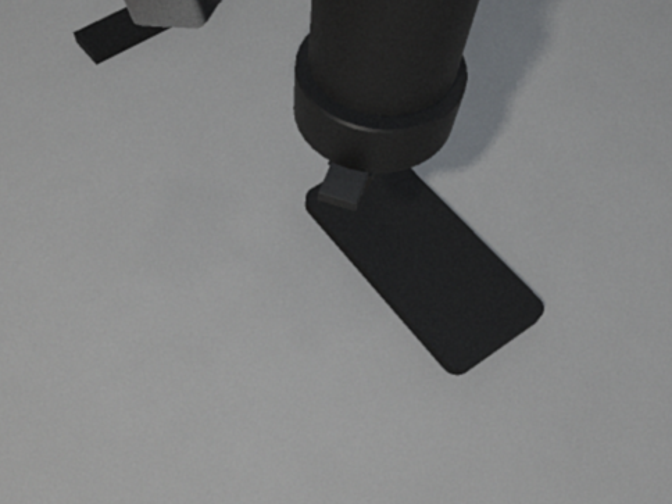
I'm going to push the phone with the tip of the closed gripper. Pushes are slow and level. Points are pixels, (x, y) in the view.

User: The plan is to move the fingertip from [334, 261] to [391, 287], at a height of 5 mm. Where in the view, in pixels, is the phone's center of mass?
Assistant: [418, 253]

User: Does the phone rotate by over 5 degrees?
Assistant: Yes.
